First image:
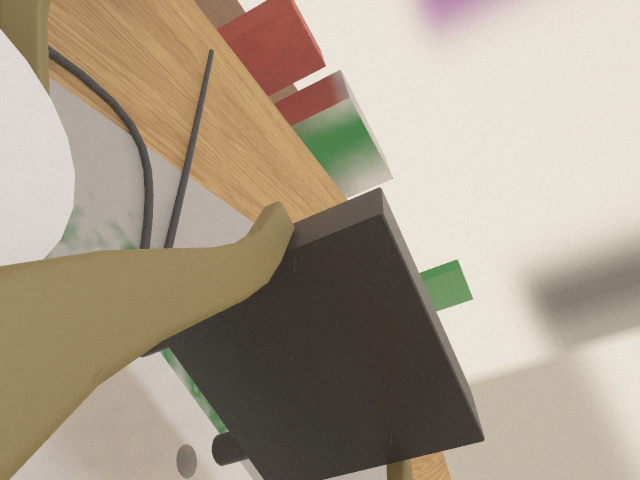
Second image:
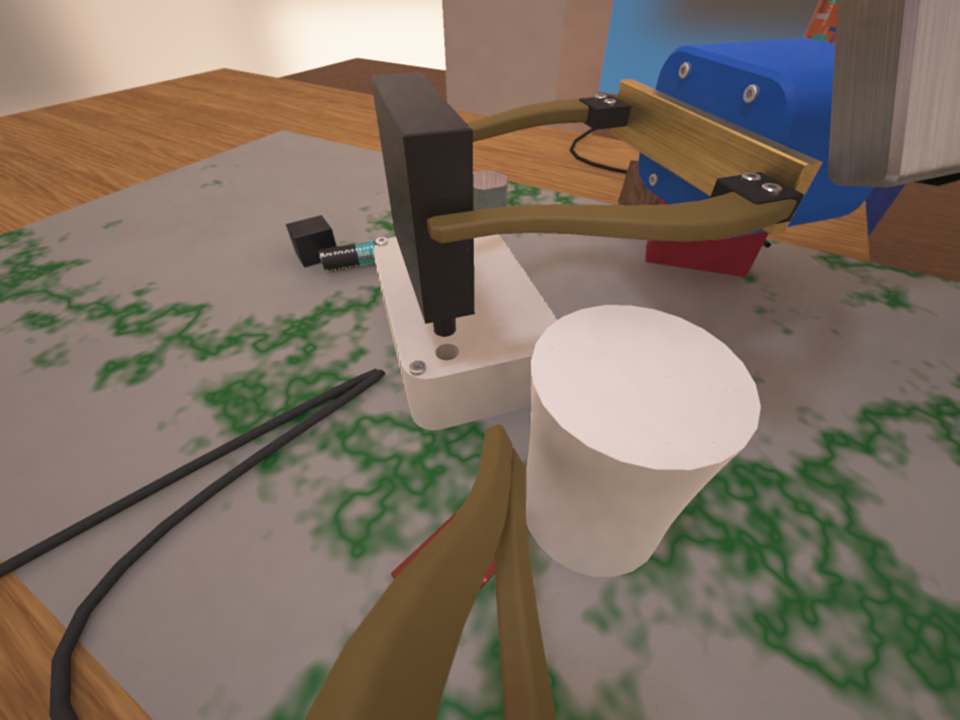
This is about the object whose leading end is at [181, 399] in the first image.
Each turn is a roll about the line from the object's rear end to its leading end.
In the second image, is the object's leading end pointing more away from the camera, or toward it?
away

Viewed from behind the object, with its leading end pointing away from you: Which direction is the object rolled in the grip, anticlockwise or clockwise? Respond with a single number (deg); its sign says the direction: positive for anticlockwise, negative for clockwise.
0

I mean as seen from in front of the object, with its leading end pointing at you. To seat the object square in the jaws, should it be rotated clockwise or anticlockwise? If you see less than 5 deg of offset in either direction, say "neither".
neither
